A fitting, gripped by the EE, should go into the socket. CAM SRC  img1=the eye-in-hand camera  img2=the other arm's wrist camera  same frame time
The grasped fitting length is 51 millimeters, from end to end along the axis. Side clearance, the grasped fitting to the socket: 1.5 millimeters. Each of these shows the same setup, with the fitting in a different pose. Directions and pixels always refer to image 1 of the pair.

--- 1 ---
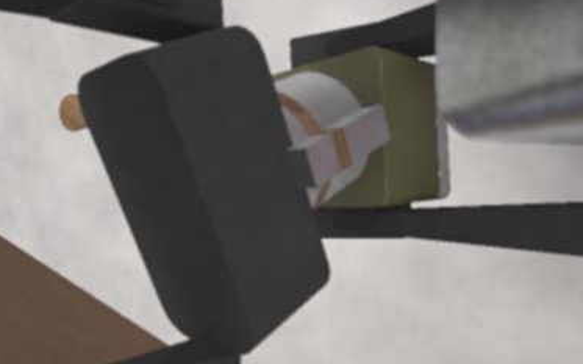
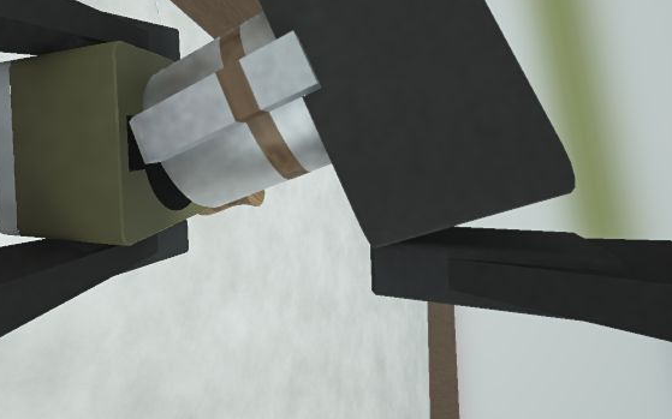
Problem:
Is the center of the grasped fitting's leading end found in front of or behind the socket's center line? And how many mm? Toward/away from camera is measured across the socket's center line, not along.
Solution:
in front, 10.2 mm
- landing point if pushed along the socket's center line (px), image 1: (336, 131)
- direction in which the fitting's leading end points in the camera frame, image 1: [0.68, -0.40, 0.62]

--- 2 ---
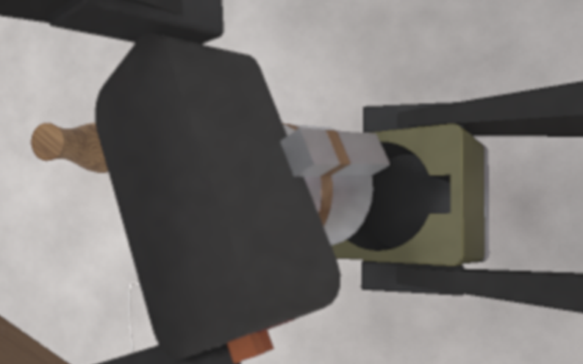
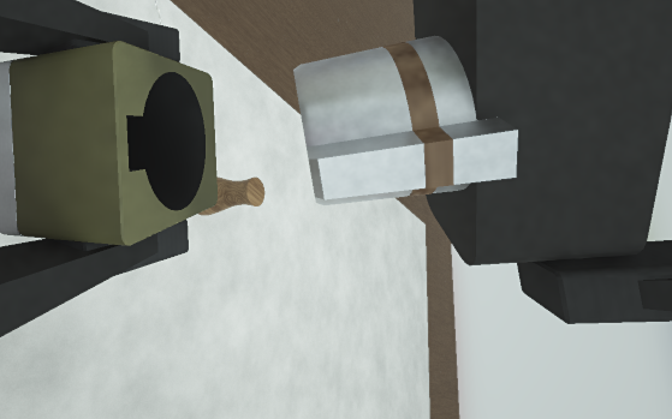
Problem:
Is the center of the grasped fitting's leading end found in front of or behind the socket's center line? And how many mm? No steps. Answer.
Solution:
behind, 2.3 mm
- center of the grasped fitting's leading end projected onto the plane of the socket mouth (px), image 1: (369, 195)
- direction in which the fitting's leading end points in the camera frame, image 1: [0.71, -0.05, 0.70]

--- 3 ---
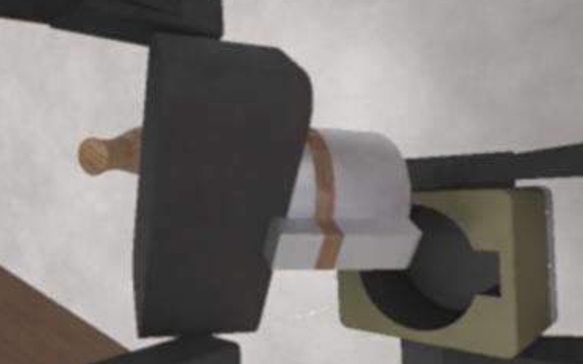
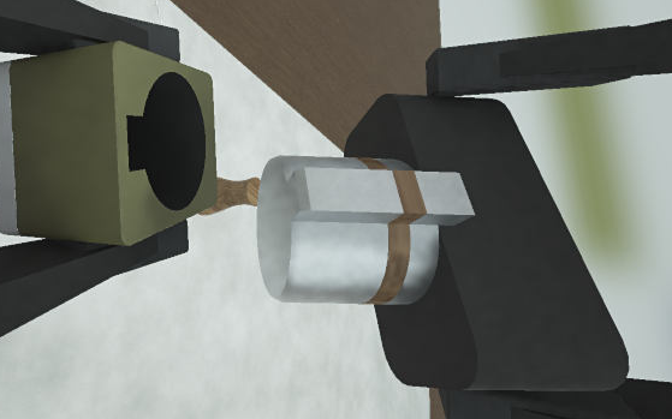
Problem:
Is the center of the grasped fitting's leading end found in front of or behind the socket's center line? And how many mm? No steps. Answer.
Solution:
in front, 6.2 mm
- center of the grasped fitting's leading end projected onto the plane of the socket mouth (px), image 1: (418, 195)
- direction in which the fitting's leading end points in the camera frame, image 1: [0.96, 0.03, 0.29]
